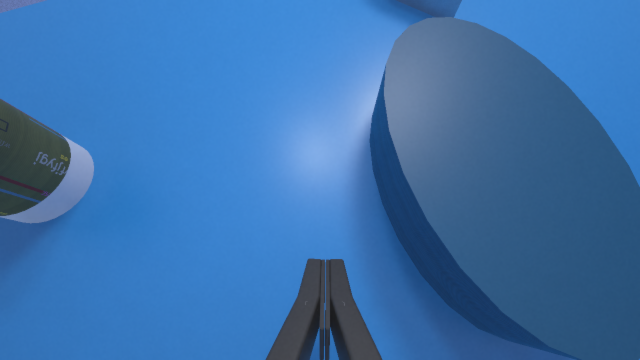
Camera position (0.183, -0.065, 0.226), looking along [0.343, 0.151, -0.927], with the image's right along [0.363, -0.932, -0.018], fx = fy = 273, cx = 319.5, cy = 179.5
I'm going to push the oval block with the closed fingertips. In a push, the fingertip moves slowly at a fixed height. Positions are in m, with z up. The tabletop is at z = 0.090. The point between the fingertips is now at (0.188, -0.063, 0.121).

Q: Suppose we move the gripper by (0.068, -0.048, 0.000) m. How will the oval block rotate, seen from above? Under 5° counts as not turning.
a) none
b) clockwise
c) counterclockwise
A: a

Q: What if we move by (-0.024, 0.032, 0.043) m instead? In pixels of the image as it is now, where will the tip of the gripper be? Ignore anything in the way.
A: (142, 315)

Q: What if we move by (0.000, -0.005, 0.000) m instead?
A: (337, 278)

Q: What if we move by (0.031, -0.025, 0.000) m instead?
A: (414, 220)

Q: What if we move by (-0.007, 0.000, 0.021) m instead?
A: (317, 292)
